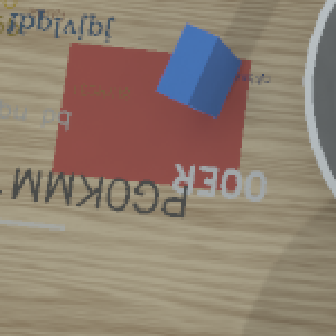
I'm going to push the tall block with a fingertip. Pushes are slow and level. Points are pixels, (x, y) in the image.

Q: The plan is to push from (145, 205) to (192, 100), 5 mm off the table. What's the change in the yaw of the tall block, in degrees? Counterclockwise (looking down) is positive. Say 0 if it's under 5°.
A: -18
